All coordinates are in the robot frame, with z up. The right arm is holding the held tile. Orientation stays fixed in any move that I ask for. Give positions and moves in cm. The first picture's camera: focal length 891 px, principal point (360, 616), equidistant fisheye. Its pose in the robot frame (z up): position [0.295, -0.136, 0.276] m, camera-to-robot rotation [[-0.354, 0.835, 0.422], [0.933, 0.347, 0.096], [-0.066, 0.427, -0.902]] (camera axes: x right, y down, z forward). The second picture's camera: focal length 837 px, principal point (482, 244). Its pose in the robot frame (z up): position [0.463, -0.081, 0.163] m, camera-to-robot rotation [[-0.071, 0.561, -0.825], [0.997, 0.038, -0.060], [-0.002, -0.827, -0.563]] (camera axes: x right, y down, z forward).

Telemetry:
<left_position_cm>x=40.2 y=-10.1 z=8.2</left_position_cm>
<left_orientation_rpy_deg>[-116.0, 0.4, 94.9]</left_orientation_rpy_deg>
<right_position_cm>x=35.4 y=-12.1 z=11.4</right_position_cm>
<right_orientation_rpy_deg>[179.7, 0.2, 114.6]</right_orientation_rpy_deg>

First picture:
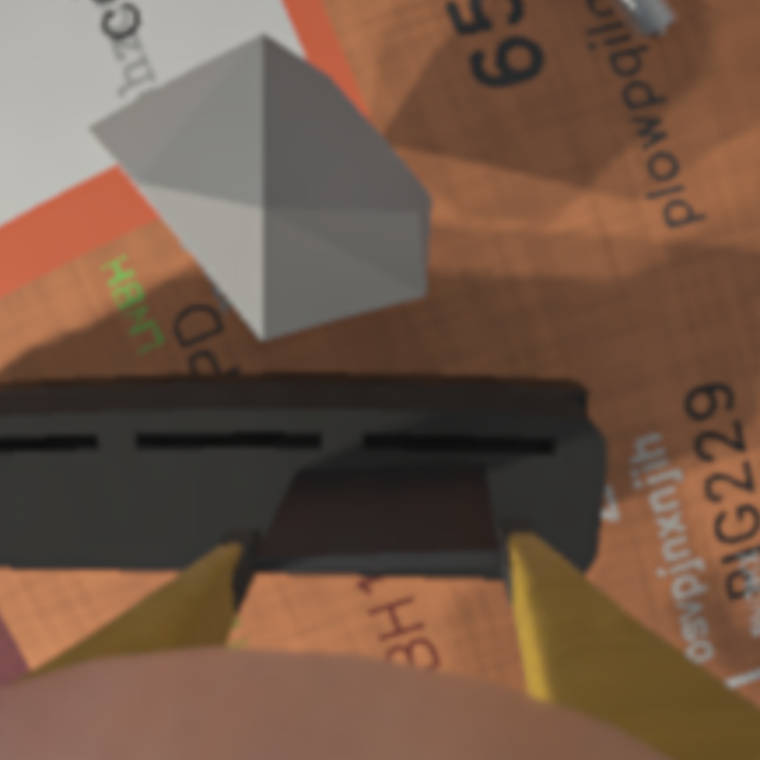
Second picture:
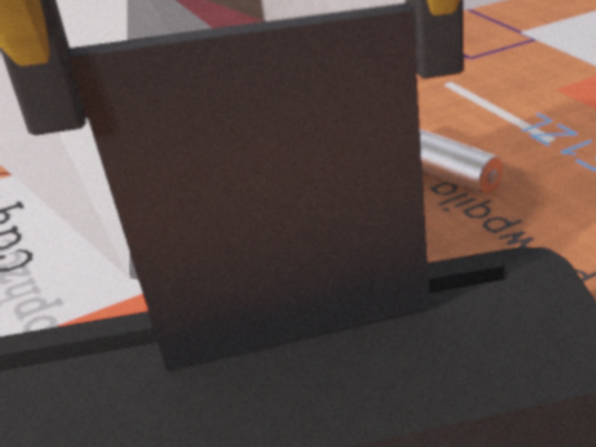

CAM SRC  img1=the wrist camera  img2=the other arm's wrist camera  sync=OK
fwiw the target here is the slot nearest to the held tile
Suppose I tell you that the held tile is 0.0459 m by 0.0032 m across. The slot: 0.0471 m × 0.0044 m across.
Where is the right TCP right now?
x=35.4 y=-12.1 z=11.4
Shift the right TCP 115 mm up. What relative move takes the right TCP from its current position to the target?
x=0.0 y=0.0 z=11.5
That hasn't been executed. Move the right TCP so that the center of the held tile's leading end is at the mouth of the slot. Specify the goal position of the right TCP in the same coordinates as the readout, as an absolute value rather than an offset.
x=34.1 y=-10.8 z=11.4
